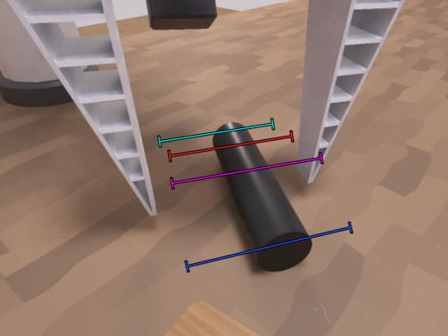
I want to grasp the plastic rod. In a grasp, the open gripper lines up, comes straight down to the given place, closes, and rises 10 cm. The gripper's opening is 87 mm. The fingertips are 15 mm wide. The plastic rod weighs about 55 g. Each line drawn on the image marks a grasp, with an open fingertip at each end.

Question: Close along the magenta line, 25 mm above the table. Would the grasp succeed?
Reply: No
